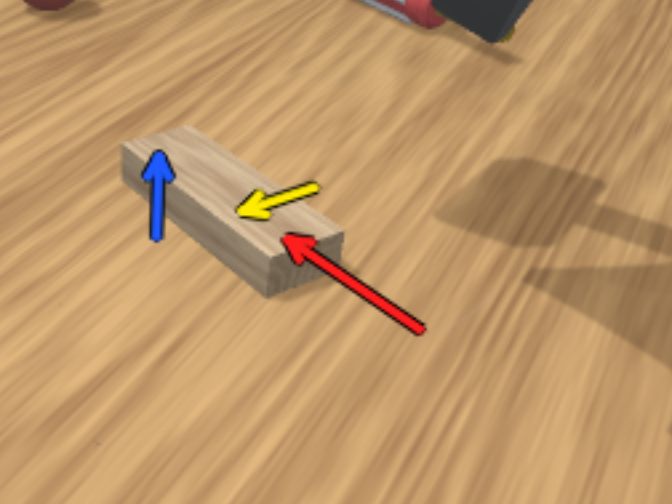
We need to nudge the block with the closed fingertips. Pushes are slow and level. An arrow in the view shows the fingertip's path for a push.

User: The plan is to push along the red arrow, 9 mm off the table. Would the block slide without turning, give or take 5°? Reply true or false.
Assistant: true
